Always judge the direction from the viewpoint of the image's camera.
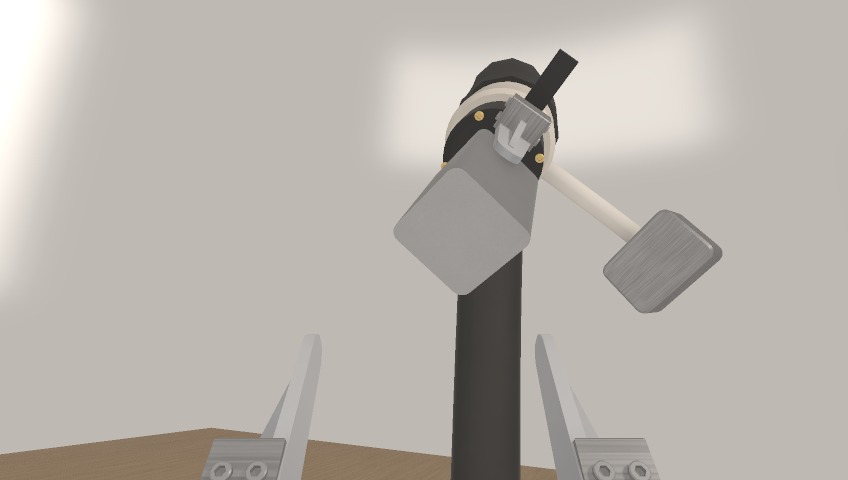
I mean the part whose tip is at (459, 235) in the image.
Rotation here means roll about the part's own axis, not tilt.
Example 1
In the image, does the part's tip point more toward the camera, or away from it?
toward

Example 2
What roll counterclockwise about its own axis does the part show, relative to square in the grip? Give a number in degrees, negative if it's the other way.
-9
